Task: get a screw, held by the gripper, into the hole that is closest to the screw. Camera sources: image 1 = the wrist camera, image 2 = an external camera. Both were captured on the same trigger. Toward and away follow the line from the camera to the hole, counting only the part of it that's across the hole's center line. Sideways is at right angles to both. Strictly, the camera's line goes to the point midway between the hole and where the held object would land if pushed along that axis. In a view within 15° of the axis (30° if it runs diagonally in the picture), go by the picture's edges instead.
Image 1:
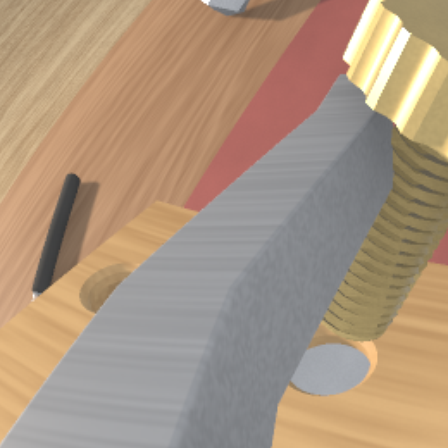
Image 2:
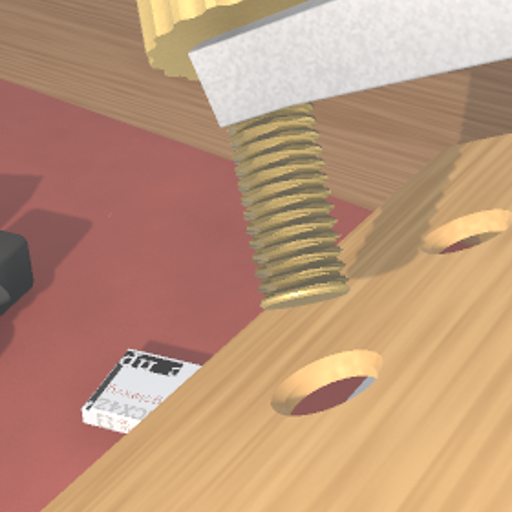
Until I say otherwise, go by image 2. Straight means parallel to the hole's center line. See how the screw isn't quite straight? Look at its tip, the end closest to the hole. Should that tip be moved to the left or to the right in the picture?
Right

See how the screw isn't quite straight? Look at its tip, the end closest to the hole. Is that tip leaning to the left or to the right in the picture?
Left

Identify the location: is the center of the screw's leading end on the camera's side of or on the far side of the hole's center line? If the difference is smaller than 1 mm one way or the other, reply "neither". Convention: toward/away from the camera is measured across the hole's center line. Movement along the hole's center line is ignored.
far side

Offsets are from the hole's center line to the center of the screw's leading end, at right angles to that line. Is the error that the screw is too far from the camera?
Yes

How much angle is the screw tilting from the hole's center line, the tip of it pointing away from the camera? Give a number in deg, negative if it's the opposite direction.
-25.0

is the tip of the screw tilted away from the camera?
no
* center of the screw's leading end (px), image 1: [348, 310]
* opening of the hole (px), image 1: [326, 358]
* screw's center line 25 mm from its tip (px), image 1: [390, 234]
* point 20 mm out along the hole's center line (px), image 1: [313, 297]
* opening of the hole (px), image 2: [326, 381]
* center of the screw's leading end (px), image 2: [306, 300]
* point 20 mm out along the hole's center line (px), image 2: [290, 298]
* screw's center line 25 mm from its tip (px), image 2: [283, 186]
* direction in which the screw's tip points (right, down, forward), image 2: [0.19, 0.97, -0.15]
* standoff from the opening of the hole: 15.8 mm
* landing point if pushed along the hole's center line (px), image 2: [333, 364]
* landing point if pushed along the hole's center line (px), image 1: [357, 357]
